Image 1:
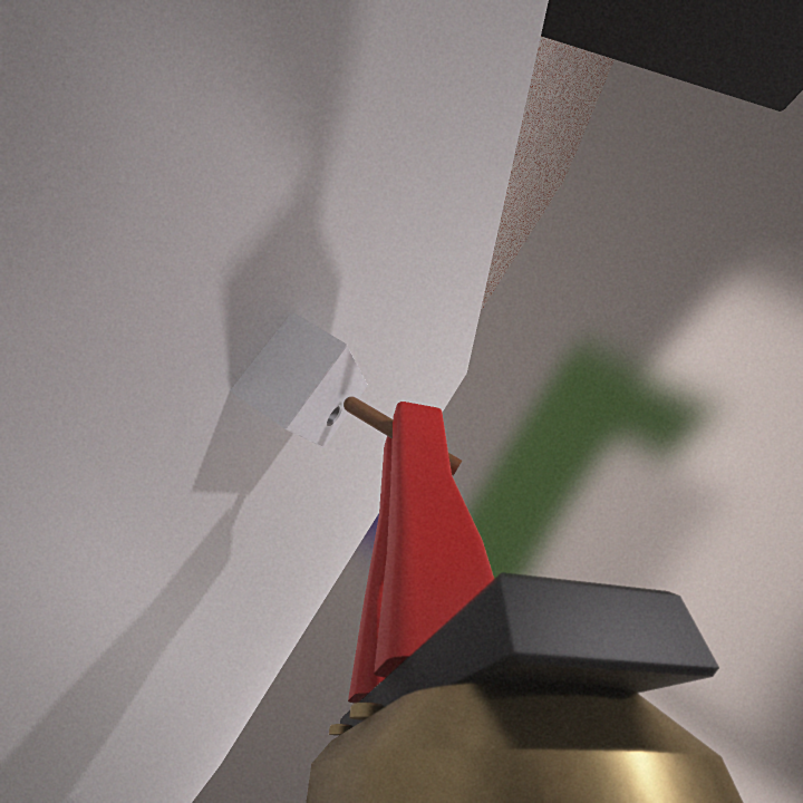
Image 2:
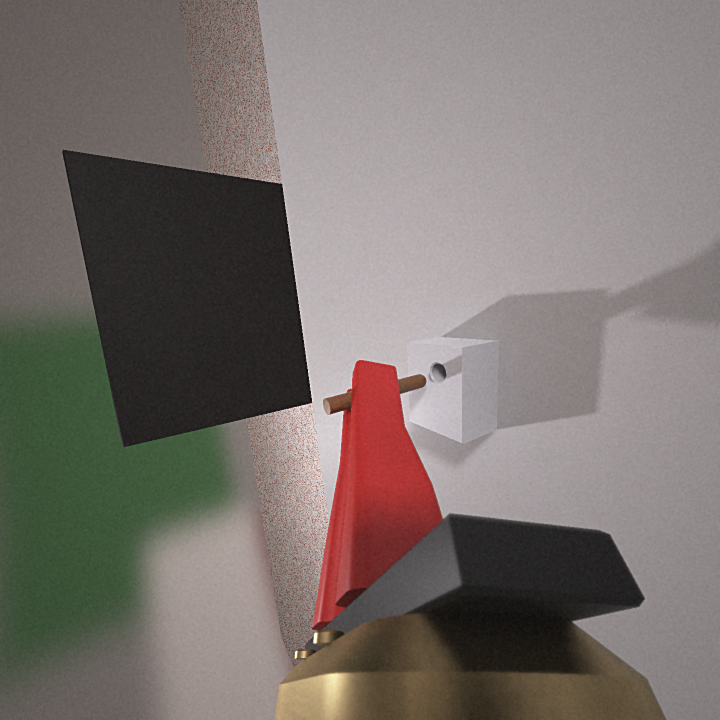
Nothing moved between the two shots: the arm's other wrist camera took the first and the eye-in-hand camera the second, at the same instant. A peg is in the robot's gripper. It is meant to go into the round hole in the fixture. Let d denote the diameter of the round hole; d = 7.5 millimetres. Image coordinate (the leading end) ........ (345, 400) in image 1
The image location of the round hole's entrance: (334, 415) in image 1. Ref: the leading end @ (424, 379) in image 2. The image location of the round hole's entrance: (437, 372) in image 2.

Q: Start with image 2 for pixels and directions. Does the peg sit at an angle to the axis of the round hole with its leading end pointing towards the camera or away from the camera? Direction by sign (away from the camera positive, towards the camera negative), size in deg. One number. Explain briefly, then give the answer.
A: If it were straight, the peg would be seen about 48° from end-on
It's seen about 50° from end-on
Its back end leans 50 - 48 = 2° away from the camera, so its leading end points towards the camera
Answer: -2
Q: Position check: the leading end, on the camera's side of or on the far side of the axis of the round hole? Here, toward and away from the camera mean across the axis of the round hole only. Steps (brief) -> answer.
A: Image 2: leading end at (424, 379), round hole at (437, 372)
Image 1: leading end at (345, 400), round hole at (334, 415)
Let g be the gap along the axis, d the offset away from image 2's camera, and s the offset downward in image 2
s ≈ 1.5 mm
In image 2 it looks 5.9 mm out along the axis: 0.71 g + 0.71 d - 0.01 s = 5.9
In image 1 it looks 0.0 mm out along the axis: 0.94 g - 0.09 d - 0.33 s = 0.0
Solving: g = 1.2 mm, d = 7.1 mm
Answer: far side
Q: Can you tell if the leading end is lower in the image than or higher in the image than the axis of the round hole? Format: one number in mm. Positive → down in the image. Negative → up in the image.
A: 1.5
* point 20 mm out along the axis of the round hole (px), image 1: (380, 445)
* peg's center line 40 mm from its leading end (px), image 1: (444, 460)
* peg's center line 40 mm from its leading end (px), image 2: (339, 403)
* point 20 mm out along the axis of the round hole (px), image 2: (398, 382)
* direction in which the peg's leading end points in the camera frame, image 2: [0.85, -0.18, 0.49]
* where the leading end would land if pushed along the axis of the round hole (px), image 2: (426, 379)
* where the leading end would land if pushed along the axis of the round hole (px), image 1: (342, 398)
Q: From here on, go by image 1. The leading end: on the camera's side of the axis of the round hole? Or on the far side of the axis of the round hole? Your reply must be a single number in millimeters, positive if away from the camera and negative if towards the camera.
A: -3.1
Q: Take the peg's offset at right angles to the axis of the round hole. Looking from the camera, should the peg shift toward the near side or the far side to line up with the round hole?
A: Far side
